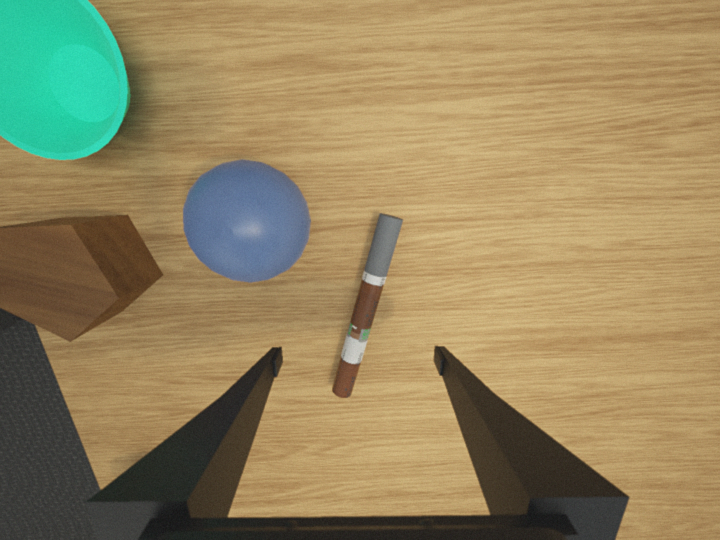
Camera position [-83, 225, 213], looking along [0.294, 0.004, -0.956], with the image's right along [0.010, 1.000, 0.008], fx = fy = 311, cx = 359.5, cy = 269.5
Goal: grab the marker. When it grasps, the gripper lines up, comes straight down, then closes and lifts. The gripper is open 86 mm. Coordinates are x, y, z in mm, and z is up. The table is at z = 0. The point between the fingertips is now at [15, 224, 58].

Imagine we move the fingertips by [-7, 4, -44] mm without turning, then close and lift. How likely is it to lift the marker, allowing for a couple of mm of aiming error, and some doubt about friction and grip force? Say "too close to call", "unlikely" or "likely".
unlikely

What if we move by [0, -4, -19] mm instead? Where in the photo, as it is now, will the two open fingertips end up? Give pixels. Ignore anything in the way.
[282, 337] and [419, 336]

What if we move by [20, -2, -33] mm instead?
[293, 353] and [418, 352]

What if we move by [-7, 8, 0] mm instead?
[296, 342] and [449, 341]

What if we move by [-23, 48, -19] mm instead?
[365, 302] and [506, 301]

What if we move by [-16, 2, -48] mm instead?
[300, 296] and [422, 295]

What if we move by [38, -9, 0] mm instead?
[272, 409] and [414, 408]
